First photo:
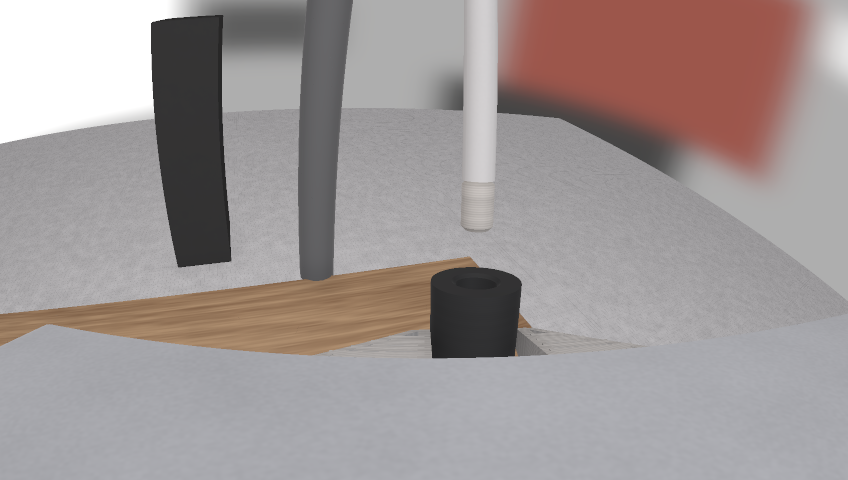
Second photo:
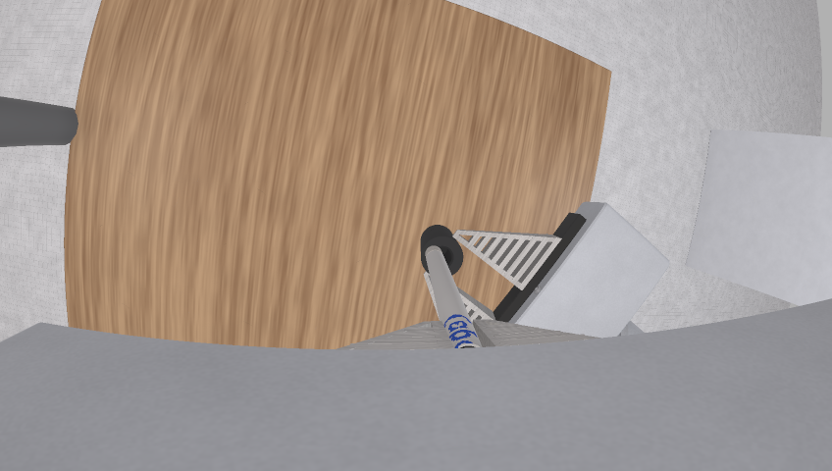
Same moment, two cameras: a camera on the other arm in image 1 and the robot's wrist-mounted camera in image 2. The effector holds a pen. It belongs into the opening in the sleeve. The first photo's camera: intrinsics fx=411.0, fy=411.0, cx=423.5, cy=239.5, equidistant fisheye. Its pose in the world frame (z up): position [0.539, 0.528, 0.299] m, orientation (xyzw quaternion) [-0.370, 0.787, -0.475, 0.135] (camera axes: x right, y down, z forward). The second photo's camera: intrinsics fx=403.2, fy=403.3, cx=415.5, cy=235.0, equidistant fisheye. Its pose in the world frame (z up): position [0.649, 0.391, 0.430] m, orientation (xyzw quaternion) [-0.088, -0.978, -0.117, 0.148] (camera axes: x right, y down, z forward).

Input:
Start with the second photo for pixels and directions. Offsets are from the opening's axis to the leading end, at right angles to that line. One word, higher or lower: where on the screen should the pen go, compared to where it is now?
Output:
lower

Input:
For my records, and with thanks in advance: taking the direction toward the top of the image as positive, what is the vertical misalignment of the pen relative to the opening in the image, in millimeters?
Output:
+4.2 mm
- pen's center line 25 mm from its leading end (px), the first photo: (479, 129)
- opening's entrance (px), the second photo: (442, 257)
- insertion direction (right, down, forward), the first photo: [-0.01, 0.97, 0.24]
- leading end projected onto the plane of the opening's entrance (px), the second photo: (432, 249)

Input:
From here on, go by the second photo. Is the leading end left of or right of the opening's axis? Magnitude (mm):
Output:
5.0 mm left

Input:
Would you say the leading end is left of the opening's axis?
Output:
yes
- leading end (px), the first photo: (476, 229)
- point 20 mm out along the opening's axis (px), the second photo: (444, 265)
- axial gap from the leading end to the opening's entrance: 11.5 mm
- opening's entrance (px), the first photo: (476, 280)

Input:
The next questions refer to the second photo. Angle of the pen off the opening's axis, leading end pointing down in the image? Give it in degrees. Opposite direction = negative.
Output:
-1.3

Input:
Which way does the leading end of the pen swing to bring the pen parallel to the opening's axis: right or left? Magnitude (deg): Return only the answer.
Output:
1.6° right

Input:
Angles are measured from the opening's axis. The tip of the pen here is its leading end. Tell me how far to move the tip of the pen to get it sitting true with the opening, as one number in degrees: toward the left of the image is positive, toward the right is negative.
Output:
-1.6°
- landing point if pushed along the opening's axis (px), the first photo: (474, 272)
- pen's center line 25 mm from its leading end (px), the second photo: (437, 265)
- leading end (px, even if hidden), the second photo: (433, 253)
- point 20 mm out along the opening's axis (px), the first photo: (479, 199)
